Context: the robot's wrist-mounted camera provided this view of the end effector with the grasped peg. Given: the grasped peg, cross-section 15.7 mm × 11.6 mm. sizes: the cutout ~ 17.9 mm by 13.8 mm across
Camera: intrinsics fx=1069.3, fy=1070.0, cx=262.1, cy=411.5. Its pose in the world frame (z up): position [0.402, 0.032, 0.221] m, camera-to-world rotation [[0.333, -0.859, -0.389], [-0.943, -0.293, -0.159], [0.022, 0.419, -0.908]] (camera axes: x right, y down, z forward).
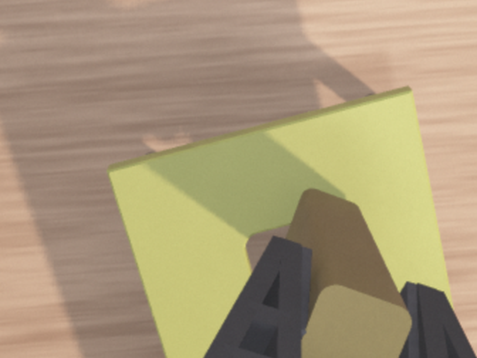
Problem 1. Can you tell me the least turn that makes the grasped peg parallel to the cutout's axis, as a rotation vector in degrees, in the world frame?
[3, -4, 0]
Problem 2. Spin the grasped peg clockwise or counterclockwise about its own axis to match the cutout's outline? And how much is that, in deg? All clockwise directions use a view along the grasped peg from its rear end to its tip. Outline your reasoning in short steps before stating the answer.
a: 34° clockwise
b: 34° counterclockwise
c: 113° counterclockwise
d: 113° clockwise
Across its tip, its midline runs from [290, 225] to [348, 246]
Matched to the cutout, that would run from [289, 243] to [349, 228]
So it's rolled about 34° clockwise
Answer: b
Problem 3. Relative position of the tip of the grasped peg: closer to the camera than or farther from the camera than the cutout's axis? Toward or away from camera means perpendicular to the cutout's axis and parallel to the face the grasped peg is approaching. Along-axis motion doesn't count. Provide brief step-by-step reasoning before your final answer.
Tip at [319, 235], cutout at [288, 273]
Gap along the axis ≈ 2.5 mm
Pushed straight in, it lands at [318, 232]
Its miss has a component of 34.0 px closer to the camera
Scale that way ≈ 5.12 px/mm
Offset = 34.0 / 5.12 = 6.6 mm
Answer: Closer
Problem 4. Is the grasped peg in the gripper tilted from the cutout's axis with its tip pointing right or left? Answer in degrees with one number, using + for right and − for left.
+1
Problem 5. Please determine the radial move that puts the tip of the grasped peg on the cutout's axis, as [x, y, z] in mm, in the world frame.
[-9.4, 2.6, 0.0]
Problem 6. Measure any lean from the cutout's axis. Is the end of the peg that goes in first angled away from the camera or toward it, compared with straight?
away
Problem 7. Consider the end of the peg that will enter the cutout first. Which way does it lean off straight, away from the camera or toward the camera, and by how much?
Away from the camera, 5°
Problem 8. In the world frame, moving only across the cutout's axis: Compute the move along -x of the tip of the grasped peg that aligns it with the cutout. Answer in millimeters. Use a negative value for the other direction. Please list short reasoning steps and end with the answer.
Move right ≈ -7.1 mm, along [0.52, -0.85, 0.00]
Move farther from the camera ≈ 6.6 mm, along [-0.85, -0.52, 0.00]
x: -7.1 × 0.52 + 6.6 × -0.85 = -9.3 mm
Answer: +9.3
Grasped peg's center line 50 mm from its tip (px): [334, 303]
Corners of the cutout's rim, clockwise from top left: [241, 237], [312, 219], [333, 307], [264, 324]
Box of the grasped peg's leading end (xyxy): [275, 184, 364, 285]
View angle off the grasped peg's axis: 11°
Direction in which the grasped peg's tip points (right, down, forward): [0.01, -0.35, 0.94]
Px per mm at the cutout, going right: 5.3
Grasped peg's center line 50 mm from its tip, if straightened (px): [344, 330]
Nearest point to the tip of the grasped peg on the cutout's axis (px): [288, 277]
